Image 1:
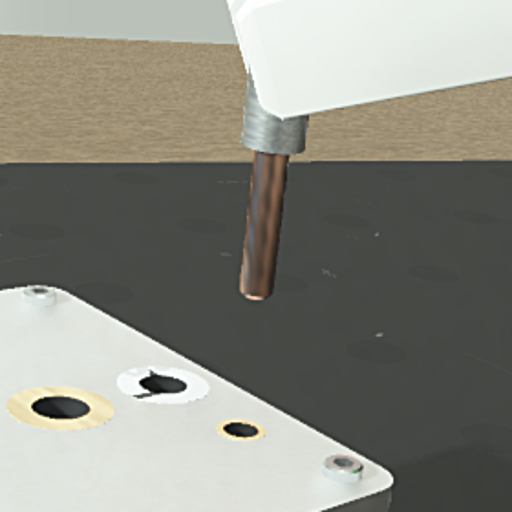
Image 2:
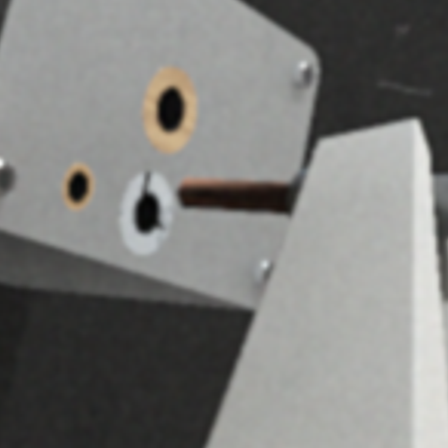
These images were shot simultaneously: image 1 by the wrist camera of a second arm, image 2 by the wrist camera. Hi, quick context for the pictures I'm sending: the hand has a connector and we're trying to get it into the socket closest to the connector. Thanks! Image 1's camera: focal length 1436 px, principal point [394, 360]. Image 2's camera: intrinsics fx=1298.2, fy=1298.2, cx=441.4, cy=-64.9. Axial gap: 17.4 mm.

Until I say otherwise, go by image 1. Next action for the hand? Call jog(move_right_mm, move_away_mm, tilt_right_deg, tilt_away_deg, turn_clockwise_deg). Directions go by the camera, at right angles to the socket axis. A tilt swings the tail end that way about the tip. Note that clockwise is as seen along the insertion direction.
jog(0.1, 0.0, 0, 0, 0)
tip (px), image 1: [255, 295]
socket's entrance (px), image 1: [241, 430]
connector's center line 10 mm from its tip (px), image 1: [265, 213]
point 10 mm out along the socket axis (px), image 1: [249, 354]
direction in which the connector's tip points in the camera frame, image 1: [-0.14, 0.92, 0.36]
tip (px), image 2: [183, 192]
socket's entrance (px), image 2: [78, 187]
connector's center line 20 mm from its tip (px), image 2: [316, 200]
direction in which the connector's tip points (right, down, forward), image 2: [-0.90, 0.04, 0.44]
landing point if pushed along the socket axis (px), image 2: [78, 186]
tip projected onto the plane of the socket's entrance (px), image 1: [240, 429]
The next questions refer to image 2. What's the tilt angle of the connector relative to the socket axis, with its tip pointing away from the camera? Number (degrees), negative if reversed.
0
